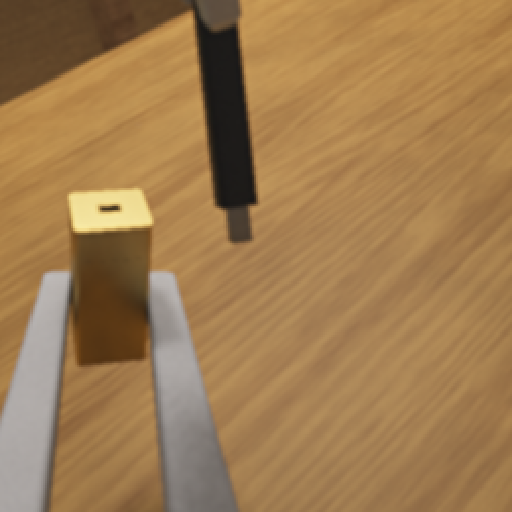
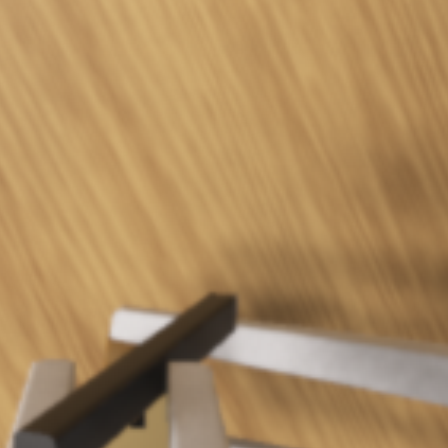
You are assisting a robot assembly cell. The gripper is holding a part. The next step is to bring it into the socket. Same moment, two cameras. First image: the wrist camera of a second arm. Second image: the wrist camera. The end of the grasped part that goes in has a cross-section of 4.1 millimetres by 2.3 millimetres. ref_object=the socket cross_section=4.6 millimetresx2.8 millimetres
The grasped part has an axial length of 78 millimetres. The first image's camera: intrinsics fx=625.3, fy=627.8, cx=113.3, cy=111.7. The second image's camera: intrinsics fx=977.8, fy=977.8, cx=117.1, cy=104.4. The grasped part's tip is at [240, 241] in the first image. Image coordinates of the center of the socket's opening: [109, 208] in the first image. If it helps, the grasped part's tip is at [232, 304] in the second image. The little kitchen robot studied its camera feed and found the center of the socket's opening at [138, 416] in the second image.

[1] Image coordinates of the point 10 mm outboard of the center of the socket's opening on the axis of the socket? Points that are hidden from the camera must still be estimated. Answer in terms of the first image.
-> [109, 167]

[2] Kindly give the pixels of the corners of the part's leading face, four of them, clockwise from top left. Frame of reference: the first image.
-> [228, 241], [248, 238], [253, 241], [231, 244]

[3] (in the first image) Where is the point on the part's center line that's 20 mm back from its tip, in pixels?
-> [228, 136]

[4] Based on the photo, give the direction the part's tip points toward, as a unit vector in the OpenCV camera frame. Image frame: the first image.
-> [0.12, 0.99, 0.02]

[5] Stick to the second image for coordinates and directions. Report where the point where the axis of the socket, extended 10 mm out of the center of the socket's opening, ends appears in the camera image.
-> [138, 433]

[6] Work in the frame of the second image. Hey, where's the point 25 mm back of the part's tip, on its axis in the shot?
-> [187, 340]

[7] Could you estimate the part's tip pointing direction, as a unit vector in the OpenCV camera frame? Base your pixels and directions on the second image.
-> [0.41, -0.06, 0.91]

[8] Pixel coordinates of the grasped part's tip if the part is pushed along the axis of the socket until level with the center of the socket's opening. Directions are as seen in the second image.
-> [231, 302]

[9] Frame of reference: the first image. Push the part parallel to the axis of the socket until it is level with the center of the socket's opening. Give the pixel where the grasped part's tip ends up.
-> [239, 250]

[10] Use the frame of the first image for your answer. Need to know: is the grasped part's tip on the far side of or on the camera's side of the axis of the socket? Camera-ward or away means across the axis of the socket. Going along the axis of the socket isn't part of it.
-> Camera's side

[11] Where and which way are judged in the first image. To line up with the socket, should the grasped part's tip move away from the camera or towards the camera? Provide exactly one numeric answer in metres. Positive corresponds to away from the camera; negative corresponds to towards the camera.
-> 0.0113

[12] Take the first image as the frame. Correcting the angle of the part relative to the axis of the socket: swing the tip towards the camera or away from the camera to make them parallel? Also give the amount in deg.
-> 22° away

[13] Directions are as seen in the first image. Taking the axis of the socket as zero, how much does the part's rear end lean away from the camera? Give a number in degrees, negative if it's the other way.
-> 22

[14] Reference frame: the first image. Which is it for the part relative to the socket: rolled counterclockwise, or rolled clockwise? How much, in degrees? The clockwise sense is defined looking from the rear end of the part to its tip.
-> Can't tell exactly from this view: somewhere between 7° clockwise and 29° counterclockwise. I'd look again from closer, or from another side.

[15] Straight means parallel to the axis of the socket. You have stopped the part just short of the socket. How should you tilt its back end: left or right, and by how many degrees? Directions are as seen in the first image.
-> Right, 10°

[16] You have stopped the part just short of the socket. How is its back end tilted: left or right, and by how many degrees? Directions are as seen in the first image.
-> Left, 10°

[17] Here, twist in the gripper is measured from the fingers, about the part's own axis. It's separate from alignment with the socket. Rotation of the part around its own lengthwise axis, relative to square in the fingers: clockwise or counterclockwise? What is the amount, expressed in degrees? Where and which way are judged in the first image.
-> Unclear from this view: somewhere between 19° clockwise and 17° counterclockwise. A closer look or another angle would help.

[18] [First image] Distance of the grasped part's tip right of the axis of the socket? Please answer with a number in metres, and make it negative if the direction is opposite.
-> 0.0265

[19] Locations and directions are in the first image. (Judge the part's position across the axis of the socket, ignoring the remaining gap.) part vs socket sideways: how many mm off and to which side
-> 26.5 mm, right
